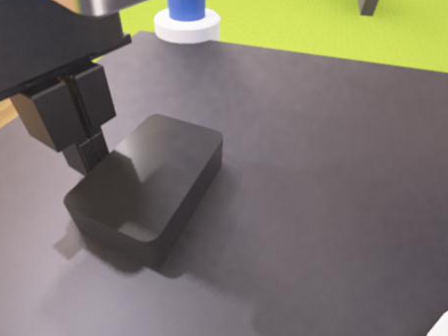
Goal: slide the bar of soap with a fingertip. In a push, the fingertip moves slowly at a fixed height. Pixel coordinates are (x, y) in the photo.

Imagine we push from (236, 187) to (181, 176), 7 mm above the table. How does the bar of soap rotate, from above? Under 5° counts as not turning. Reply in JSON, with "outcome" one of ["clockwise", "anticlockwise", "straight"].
{"outcome": "anticlockwise"}
